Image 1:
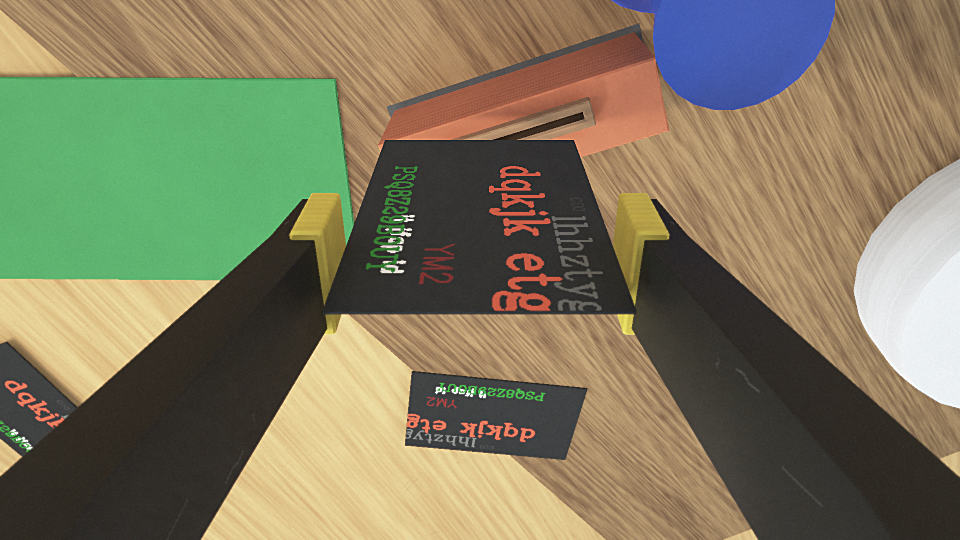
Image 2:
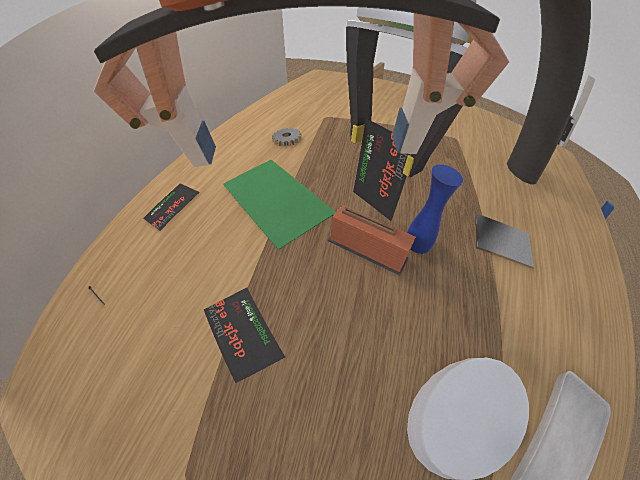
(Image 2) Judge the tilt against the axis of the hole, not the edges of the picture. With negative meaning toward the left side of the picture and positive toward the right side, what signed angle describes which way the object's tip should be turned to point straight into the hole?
+2°
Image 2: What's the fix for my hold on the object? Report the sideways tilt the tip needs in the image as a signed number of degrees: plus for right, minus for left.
2°
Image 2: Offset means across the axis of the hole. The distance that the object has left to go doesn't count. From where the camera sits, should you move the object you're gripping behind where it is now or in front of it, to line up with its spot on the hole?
In front
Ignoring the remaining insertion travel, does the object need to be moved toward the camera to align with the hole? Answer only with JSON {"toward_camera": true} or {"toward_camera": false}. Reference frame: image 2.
{"toward_camera": true}
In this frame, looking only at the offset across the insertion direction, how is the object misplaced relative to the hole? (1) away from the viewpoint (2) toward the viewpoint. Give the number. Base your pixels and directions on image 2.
1
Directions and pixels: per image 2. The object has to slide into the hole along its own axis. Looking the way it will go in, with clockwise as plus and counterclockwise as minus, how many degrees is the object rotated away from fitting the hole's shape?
+19°
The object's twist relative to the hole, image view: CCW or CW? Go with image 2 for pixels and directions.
CW
